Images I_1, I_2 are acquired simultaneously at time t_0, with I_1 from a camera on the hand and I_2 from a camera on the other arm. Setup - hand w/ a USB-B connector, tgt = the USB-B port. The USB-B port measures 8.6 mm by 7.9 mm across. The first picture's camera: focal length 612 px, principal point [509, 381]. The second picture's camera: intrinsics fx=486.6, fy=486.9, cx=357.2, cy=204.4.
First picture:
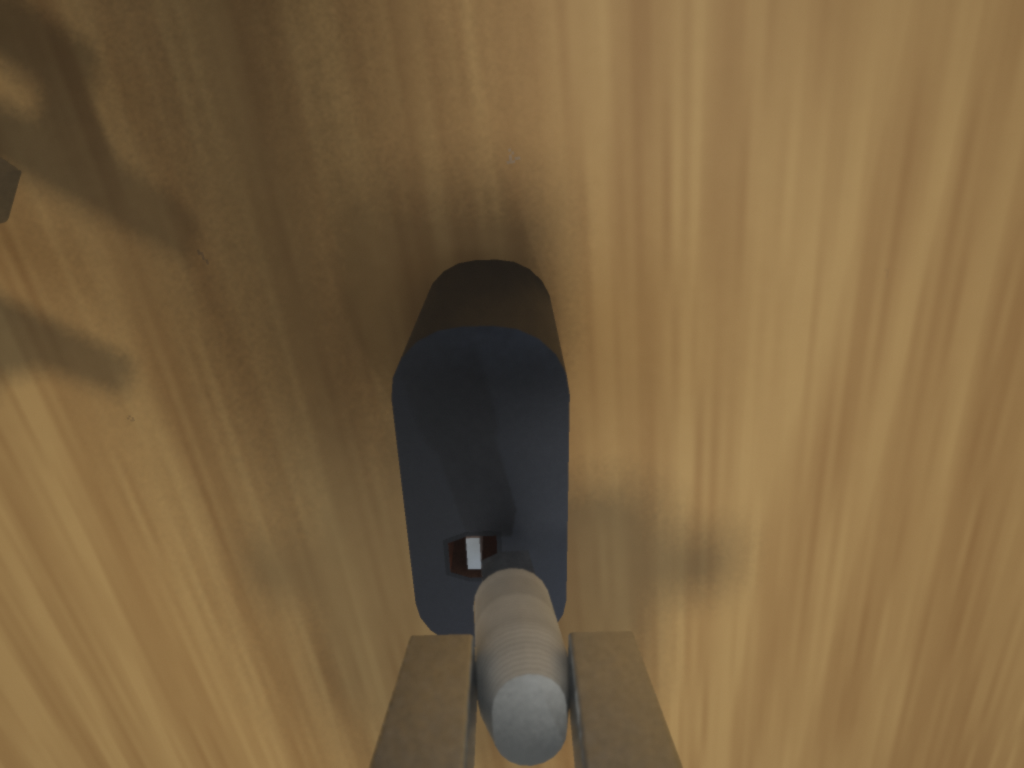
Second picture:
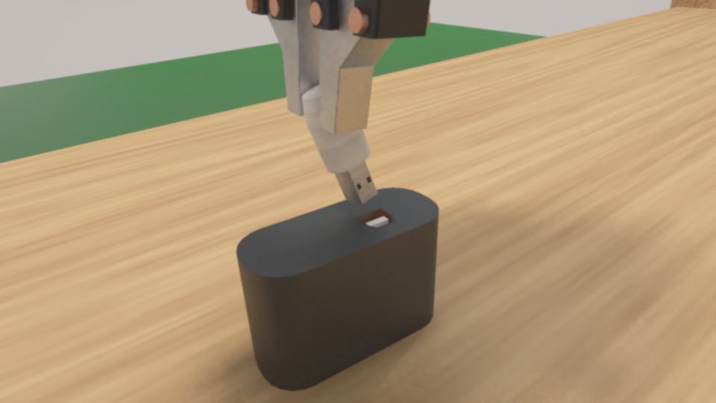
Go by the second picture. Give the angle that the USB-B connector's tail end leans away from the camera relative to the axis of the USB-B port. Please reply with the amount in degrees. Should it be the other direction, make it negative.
-6

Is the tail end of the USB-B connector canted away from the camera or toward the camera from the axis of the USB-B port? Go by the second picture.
toward

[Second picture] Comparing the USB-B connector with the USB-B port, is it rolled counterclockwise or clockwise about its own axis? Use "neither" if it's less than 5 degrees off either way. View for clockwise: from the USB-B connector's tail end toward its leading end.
neither

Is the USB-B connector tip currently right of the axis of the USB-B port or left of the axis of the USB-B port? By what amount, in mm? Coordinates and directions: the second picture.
left, 4 mm

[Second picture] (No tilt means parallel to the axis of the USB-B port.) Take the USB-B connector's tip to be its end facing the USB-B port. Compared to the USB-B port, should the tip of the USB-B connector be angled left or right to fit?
Left.

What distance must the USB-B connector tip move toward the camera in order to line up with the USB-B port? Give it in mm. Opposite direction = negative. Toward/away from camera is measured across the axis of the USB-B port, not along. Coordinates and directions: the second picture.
4

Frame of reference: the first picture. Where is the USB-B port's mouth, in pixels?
[473, 557]

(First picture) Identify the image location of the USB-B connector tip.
[505, 575]

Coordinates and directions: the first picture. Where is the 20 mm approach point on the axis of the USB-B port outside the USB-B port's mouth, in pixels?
[465, 658]

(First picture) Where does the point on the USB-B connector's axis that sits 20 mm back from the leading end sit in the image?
[517, 646]

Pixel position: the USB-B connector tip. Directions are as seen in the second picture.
[363, 195]

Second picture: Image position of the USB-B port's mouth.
[376, 218]

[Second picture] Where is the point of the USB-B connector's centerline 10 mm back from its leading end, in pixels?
[351, 166]

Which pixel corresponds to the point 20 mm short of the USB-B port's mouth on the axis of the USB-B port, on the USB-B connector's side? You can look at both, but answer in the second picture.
[375, 153]

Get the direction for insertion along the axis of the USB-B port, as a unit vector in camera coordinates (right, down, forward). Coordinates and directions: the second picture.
[0.03, 0.88, 0.47]

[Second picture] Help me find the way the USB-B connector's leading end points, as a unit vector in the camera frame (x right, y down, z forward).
[0.33, 0.78, 0.53]

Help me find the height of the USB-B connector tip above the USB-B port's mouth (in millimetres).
6 mm

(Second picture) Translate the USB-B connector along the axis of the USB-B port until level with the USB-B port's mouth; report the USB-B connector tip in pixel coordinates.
[363, 212]

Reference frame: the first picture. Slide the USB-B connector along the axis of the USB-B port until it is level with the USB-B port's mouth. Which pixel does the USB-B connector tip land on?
[505, 552]

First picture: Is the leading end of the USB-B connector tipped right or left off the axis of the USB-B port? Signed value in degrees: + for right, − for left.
-4

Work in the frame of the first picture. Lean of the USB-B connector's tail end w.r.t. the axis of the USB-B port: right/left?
right
